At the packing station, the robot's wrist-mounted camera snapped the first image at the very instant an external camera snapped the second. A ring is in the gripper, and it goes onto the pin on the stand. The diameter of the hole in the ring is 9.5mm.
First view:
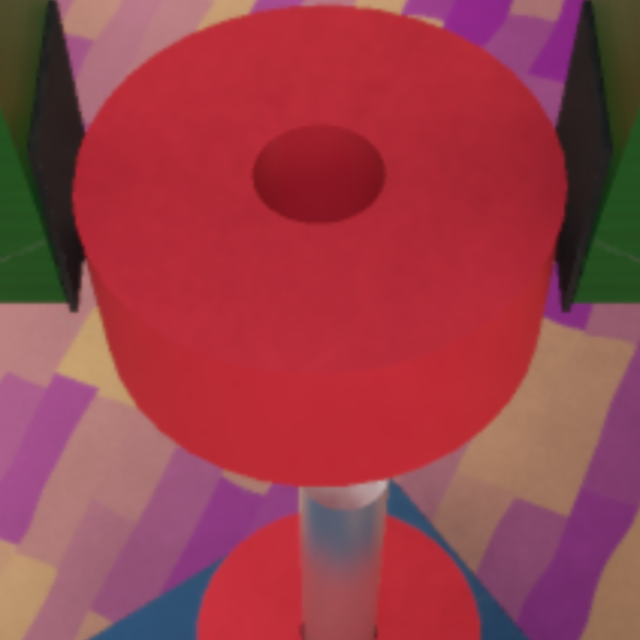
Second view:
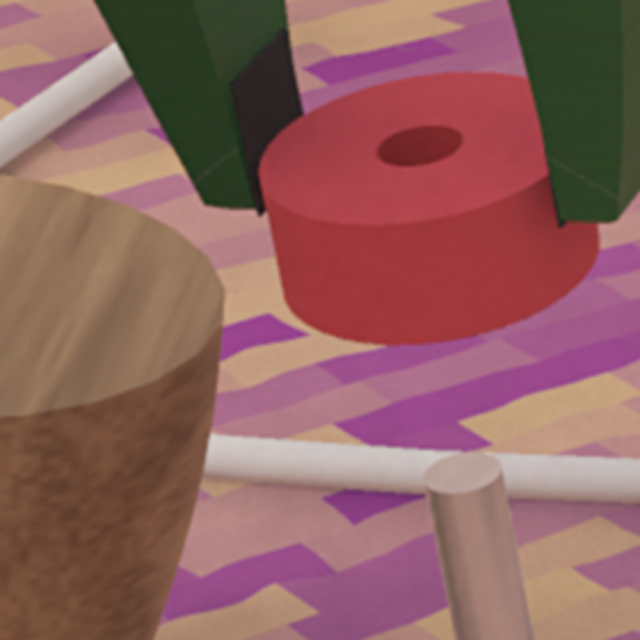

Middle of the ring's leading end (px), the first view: (322, 303)
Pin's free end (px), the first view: (343, 470)
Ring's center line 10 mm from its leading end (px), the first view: (320, 218)
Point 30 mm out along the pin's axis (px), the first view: (350, 275)
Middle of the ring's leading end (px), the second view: (440, 265)
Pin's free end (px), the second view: (462, 472)
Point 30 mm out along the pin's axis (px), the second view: (417, 237)
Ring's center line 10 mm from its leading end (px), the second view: (426, 185)
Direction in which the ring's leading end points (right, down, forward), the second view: [0.21, 0.84, 0.50]
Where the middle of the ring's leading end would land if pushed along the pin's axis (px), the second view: (480, 473)
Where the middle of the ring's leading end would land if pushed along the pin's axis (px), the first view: (322, 470)
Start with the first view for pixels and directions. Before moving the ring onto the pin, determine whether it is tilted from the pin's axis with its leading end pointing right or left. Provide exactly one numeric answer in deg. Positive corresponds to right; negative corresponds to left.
1.1
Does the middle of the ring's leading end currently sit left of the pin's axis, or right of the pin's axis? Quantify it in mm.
2.1 mm left
